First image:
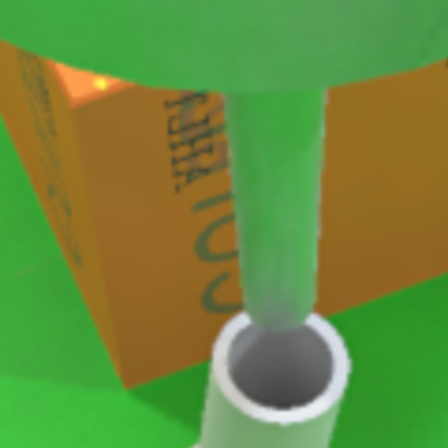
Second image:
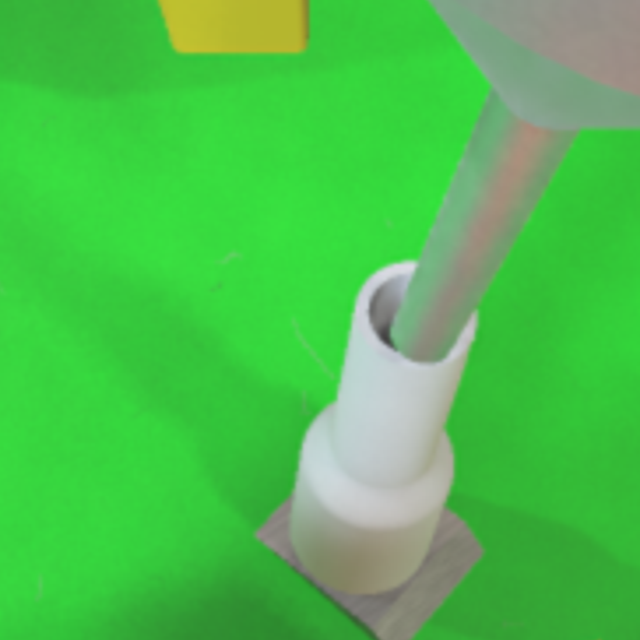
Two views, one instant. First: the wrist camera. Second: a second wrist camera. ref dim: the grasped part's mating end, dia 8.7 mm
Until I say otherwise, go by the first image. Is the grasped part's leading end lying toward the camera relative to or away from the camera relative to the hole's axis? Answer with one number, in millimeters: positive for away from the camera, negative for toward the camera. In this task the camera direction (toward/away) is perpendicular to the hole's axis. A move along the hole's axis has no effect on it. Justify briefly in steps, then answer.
The first image: tip at (278, 301), hole at (280, 362)
The second image: tip at (422, 335), hole at (416, 314)
Let g be the gap along the axis, d the offset away from the first image's camera, and s the offset to the right in the first image
s ≈ -1.4 mm
In the first image it looks 6.0 mm out along the axis: 0.47 g + 0.88 d + 0.01 s = 6.0
In the second image it looks -2.1 mm out along the axis: 0.52 g - 0.85 d + 0.04 s = -2.1
Solving: g = 3.9 mm, d = 4.8 mm
=> 4.8

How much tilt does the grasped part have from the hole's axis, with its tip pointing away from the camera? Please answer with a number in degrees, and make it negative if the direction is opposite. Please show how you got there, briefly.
Tip at (278, 301)
30 mm back along its center line: (275, 135)
If it were straight, that would be at (313, 130)
The difference has a component of 9.7 px toward the camera
At about 9.67 px/mm, that's 9.7 / 9.67 = 1.0 mm
Its rear end leans asin(1.0 / 30) = 2° that way, so its tip points away from the camera
=> 2

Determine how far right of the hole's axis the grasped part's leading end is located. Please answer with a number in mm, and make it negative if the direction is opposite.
-1.4

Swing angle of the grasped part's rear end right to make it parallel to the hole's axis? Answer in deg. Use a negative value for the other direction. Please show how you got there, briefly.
Tip at (278, 301)
30 mm back along its center line: (275, 135)
If it were straight, that would be at (313, 130)
The difference has a component of 37.0 px left
At about 11.86 px/mm, that's 37.0 / 11.86 = 3.1 mm
Its rear end leans asin(3.1 / 30) = 6° that way, so its tip points right
=> 6
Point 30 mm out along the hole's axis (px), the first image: (315, 204)
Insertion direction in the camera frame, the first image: [0.10, 0.46, 0.88]
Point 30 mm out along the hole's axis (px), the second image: (458, 154)
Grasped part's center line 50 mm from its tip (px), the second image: (570, 38)
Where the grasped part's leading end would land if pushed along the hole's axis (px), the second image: (417, 353)
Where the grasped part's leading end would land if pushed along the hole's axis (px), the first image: (275, 319)
